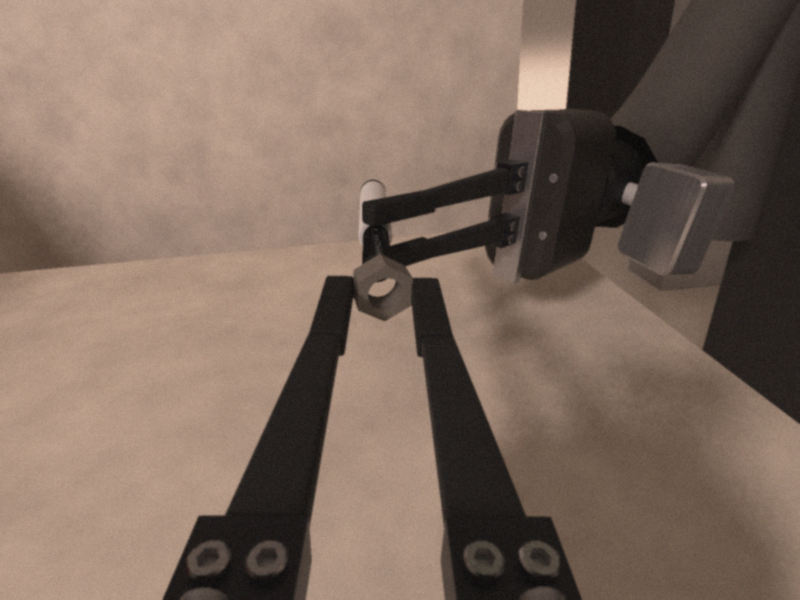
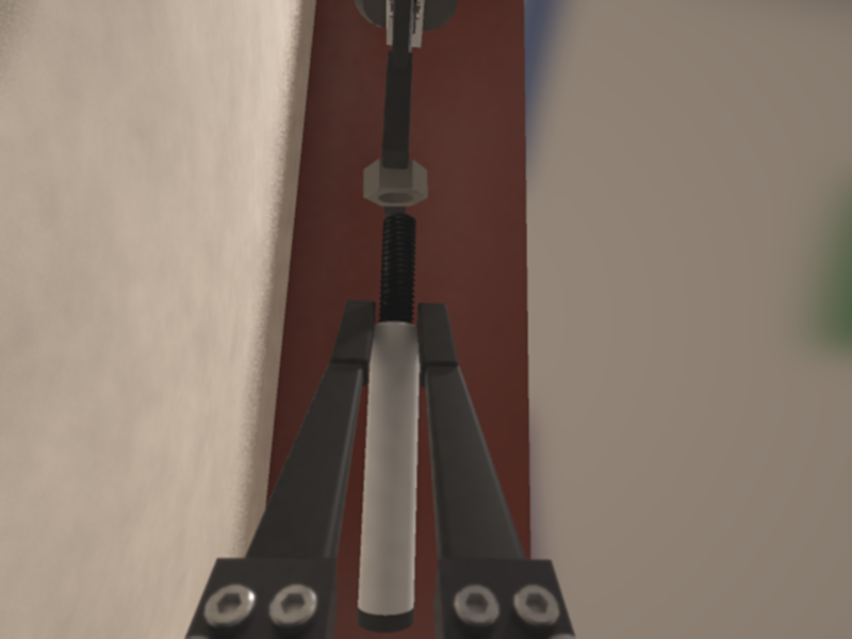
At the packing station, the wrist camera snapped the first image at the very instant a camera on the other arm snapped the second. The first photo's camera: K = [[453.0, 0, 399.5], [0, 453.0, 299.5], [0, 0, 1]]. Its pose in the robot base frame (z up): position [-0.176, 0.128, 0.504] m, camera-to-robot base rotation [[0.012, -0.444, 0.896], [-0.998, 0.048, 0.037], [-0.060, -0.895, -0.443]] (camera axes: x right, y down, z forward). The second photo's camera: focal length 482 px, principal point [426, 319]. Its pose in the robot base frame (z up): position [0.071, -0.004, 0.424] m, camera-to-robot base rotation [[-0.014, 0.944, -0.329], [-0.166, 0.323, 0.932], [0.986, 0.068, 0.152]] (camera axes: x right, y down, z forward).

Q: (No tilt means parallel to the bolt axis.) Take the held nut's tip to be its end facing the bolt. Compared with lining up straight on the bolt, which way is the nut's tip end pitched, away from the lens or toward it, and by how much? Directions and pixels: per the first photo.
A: Toward the lens, 3°
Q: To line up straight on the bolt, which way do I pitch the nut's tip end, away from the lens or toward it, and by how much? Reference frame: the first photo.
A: Away from the lens, 3°
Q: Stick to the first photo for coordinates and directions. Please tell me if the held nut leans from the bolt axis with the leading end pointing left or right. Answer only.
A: left
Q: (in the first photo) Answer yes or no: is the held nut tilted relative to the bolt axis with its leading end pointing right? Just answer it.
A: no
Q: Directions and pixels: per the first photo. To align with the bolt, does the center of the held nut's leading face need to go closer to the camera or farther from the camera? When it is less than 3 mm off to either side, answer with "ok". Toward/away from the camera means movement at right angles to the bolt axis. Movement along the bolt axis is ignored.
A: ok
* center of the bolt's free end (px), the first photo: [377, 268]
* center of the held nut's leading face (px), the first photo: [379, 281]
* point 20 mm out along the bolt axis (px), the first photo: [378, 291]
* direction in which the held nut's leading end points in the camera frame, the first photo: [-0.25, -0.48, 0.84]
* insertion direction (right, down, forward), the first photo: [-0.07, -0.45, 0.89]
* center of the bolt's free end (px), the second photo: [399, 219]
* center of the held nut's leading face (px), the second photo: [395, 198]
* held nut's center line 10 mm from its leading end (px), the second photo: [395, 170]
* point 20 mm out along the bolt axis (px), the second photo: [401, 168]
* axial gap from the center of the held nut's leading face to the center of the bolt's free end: 7.9 mm
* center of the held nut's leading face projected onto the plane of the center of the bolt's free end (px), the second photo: [395, 218]
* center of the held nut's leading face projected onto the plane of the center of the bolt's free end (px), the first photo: [378, 273]
